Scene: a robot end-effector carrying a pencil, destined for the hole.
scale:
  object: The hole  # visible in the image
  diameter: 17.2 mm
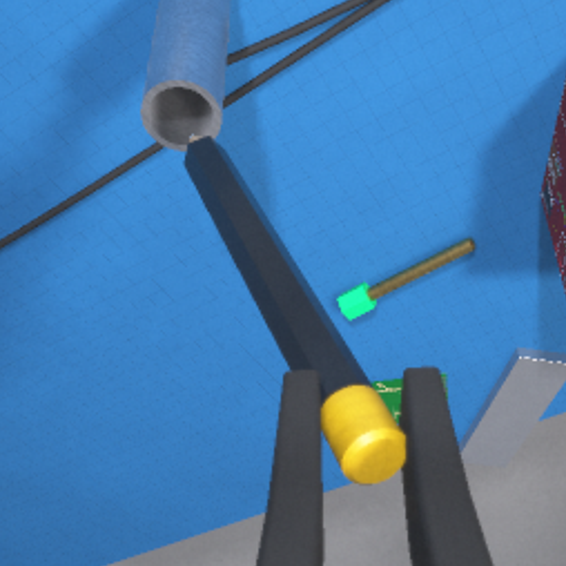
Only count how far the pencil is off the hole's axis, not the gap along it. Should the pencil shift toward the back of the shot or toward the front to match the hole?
Toward the back
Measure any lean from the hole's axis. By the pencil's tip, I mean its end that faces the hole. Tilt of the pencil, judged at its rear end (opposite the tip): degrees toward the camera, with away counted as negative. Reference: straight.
17°
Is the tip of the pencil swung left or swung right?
It's swung left.
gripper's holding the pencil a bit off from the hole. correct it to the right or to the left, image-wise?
to the left
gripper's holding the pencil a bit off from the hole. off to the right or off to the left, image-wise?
to the right
